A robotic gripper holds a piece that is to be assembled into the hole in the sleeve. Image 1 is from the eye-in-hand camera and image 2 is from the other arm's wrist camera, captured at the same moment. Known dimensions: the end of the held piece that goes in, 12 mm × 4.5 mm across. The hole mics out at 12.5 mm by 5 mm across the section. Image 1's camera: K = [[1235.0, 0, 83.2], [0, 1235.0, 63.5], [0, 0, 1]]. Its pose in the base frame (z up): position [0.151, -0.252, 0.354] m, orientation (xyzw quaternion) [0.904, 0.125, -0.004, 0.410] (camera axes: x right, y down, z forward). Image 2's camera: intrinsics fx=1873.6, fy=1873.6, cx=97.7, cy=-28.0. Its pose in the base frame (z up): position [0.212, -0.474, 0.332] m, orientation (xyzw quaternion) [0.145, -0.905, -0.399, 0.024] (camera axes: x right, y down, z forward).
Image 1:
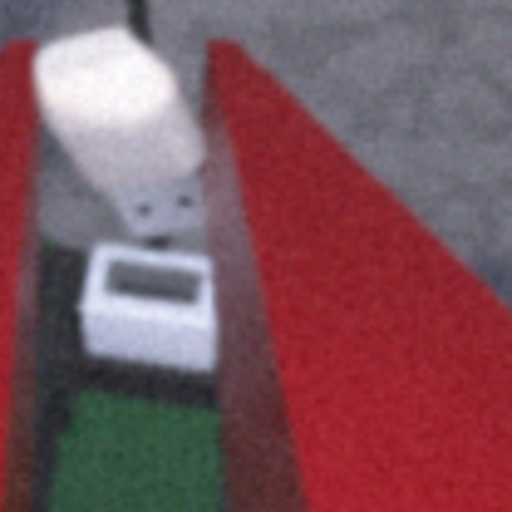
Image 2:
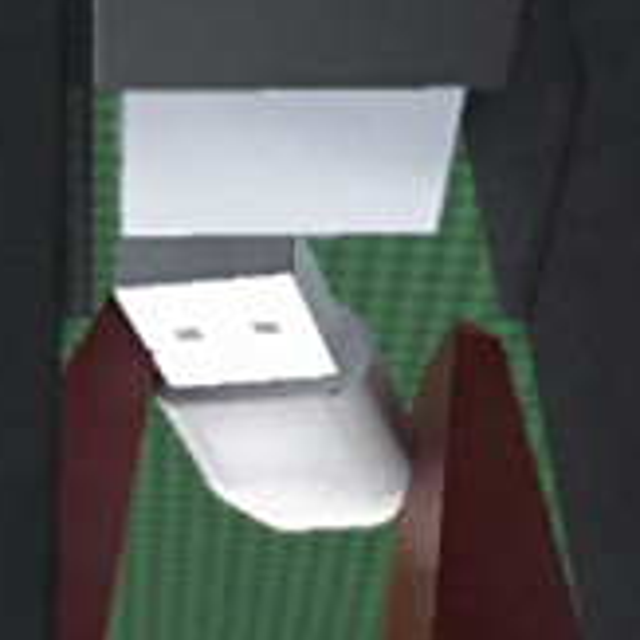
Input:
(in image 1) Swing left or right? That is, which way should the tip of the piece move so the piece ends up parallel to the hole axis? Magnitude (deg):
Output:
20° left
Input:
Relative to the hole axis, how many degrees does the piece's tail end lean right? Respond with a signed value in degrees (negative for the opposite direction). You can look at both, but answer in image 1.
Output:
-20
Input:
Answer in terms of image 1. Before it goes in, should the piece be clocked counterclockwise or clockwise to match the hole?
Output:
clockwise
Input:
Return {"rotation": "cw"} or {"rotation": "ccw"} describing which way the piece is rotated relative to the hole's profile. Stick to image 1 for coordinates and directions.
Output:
{"rotation": "ccw"}
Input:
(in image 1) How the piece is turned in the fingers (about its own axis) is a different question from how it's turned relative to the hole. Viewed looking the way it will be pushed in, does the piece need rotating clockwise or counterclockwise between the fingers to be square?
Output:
counterclockwise
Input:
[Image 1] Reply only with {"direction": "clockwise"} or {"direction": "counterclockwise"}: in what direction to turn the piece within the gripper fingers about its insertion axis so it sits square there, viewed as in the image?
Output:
{"direction": "counterclockwise"}
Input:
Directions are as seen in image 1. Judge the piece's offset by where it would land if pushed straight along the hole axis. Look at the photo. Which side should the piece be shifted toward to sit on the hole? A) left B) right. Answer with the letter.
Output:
A
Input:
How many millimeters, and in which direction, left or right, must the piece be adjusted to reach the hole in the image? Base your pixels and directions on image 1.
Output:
3.8 mm, left
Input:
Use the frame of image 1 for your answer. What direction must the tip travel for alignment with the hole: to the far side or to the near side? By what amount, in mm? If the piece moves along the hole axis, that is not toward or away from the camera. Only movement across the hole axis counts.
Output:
2.4 mm to the near side
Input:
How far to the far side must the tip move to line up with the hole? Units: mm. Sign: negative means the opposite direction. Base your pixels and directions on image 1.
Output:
-2.4
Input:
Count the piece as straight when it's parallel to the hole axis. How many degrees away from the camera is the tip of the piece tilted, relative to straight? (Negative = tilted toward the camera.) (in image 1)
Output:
-4°
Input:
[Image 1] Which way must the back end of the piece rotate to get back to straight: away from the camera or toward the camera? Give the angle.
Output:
Toward the camera, 4°
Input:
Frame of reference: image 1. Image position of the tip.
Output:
[180, 216]
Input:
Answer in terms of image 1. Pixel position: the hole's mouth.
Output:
[153, 282]
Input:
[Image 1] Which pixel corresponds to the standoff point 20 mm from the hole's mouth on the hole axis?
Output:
[149, 199]
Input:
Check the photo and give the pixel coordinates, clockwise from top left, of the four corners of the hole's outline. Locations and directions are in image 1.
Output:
[110, 260], [202, 272], [197, 305], [103, 292]
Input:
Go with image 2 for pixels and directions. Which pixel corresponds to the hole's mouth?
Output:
[271, 168]
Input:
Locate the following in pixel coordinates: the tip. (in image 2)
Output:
[203, 253]
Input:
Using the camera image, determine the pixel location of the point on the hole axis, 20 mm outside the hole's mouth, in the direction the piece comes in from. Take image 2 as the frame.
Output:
[251, 361]
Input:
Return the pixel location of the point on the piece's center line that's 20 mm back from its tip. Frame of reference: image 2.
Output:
[287, 411]
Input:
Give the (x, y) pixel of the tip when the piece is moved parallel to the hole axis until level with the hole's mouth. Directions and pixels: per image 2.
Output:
[211, 128]
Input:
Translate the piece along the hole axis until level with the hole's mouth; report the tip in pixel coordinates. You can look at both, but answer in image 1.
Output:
[181, 266]
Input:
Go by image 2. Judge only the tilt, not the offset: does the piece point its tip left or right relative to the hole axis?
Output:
left
